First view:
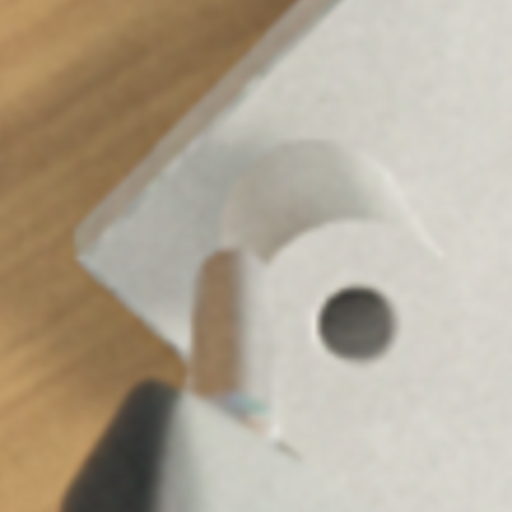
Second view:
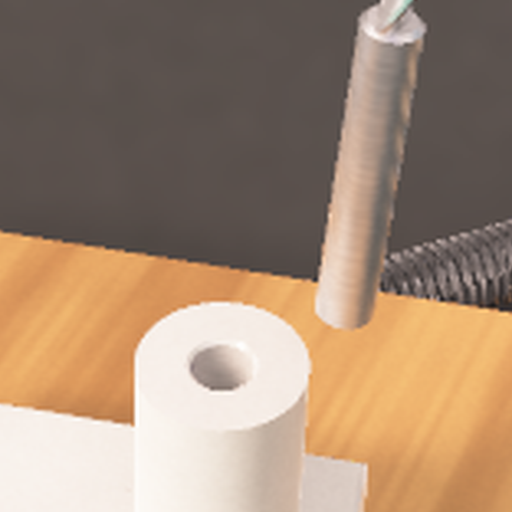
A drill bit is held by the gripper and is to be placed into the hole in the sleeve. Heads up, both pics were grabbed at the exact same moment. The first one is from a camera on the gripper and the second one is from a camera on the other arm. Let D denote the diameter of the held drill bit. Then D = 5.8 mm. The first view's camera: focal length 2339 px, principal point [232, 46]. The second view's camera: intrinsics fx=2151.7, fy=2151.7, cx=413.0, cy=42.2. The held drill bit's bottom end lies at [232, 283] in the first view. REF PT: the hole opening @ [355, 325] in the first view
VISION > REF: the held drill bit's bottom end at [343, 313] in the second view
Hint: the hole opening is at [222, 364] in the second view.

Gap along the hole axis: 6.4 mm
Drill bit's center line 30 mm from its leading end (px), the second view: [385, 64]
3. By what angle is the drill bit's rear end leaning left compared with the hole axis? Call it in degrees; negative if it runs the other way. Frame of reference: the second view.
-4
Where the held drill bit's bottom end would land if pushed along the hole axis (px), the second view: [340, 358]
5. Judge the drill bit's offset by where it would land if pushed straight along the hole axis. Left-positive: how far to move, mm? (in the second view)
11.5 mm
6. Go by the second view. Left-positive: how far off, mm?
-11.5 mm
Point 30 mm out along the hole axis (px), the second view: [229, 131]
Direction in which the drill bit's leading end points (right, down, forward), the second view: [-0.14, 0.81, 0.57]
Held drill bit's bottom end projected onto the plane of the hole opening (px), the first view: [226, 261]
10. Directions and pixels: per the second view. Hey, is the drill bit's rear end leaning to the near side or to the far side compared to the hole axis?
Far side
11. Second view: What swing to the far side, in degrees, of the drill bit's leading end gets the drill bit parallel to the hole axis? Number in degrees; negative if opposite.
3
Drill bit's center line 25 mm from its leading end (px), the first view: [231, 389]
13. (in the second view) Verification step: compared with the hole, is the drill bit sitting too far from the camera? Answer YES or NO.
YES
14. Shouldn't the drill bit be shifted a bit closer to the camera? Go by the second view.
Yes
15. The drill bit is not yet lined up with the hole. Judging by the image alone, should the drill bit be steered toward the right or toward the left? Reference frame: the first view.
Toward the right
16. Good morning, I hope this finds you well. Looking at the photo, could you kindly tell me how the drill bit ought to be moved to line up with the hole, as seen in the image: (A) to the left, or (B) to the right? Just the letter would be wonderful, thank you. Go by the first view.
B
